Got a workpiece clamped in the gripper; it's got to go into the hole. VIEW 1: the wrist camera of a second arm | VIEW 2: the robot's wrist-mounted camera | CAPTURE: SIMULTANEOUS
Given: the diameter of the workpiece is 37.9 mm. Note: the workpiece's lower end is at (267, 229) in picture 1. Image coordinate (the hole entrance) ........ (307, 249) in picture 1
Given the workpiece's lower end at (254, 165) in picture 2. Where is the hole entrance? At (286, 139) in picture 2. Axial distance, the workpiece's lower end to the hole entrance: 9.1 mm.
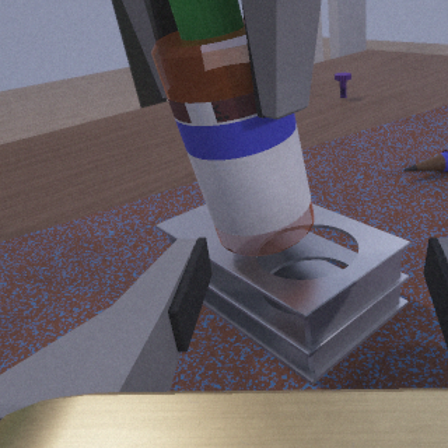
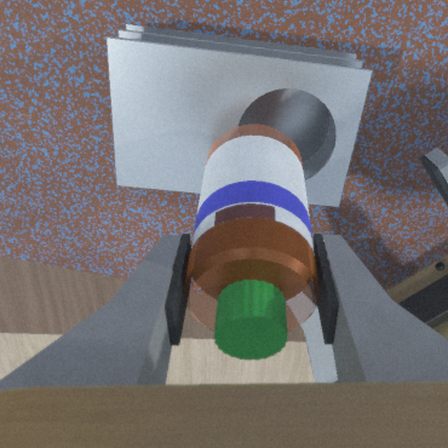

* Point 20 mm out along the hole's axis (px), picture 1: (303, 204)
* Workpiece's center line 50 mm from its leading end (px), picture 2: (252, 249)
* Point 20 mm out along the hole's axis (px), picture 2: (289, 159)
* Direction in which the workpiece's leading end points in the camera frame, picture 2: [-0.01, -0.66, 0.75]
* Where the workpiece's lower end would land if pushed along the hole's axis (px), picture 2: (254, 156)
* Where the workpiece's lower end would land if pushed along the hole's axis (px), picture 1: (270, 248)

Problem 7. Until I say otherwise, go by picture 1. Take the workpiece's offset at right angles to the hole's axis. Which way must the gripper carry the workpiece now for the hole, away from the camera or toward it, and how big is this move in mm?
Toward the camera, 4.0 mm.

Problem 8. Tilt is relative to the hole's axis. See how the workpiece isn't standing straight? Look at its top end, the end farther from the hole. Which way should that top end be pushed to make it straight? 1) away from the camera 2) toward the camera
1
